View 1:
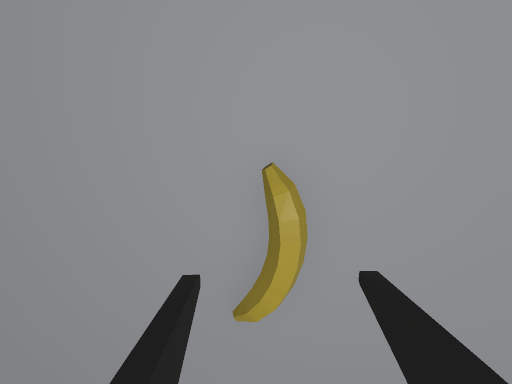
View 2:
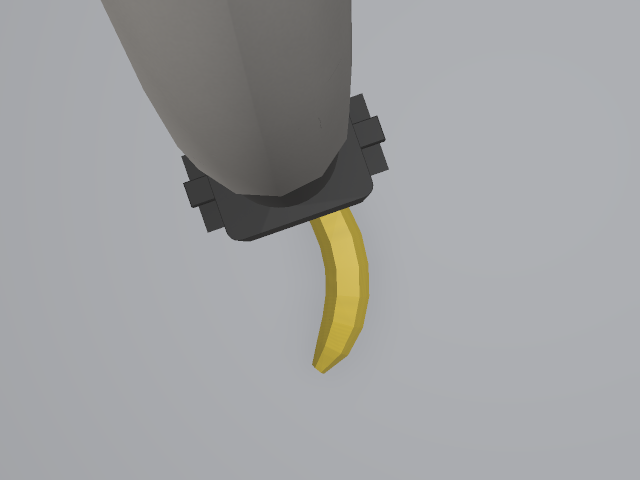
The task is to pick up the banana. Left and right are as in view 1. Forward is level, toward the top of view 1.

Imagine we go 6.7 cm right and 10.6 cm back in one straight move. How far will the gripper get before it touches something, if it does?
All the way
